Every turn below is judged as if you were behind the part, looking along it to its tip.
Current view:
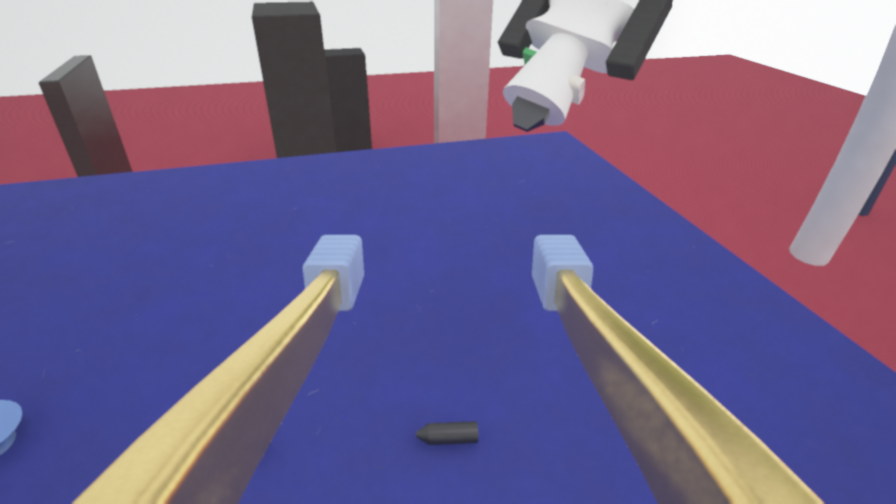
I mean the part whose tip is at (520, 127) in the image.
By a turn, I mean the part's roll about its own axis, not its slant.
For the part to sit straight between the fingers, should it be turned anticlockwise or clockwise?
Clockwise

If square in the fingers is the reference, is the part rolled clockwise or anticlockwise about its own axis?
Anticlockwise
